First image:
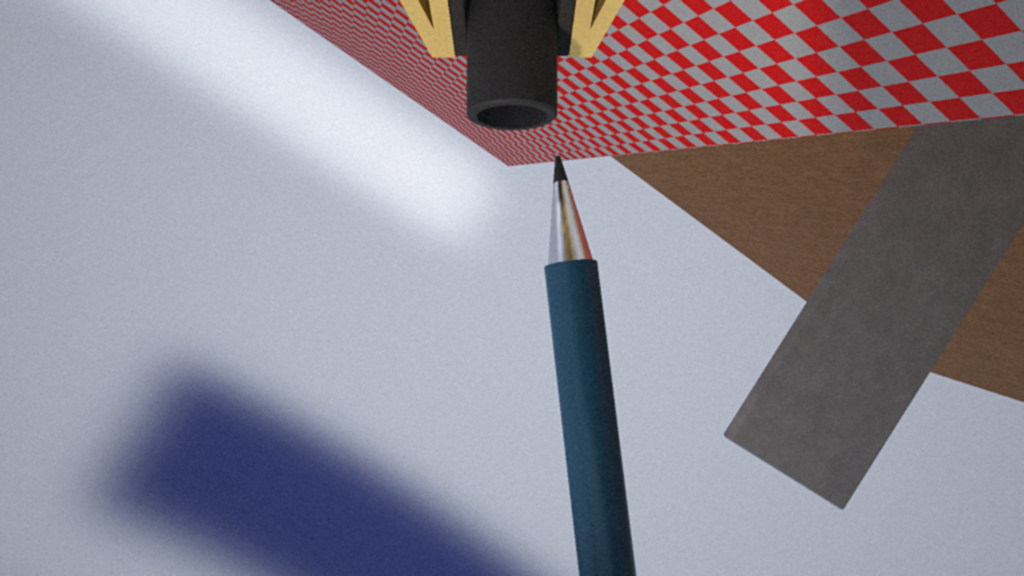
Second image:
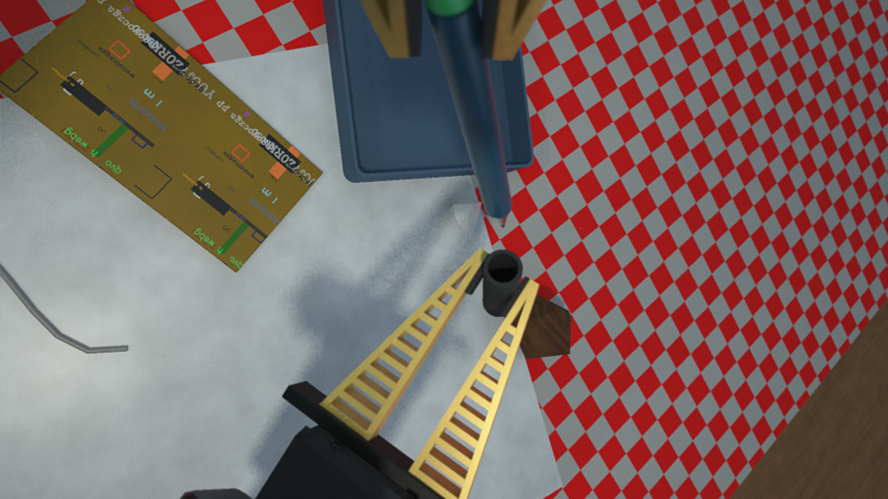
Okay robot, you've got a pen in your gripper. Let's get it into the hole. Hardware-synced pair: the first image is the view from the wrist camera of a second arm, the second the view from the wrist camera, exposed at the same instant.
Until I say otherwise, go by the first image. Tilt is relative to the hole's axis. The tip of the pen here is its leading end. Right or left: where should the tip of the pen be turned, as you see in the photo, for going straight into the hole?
right
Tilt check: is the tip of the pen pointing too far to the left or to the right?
left
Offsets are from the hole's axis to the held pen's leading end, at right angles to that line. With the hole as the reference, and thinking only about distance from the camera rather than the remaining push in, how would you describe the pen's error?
Further from the camera than the target
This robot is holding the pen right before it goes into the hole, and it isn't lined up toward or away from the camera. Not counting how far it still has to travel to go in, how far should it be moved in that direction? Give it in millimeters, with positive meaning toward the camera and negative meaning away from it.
+12.5 mm
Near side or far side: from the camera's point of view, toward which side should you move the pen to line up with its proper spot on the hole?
Near side
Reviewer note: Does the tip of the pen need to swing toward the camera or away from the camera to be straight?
The tip needs to swing 3.2° toward the camera.
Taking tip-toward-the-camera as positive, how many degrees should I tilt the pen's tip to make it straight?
3.2 degrees
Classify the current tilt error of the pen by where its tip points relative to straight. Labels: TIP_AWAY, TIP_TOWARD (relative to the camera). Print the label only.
TIP_AWAY
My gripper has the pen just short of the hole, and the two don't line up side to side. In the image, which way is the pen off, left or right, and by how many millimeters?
Right, 7.4 mm
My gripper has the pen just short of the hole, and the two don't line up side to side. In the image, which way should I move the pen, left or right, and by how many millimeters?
Left, 7.4 mm
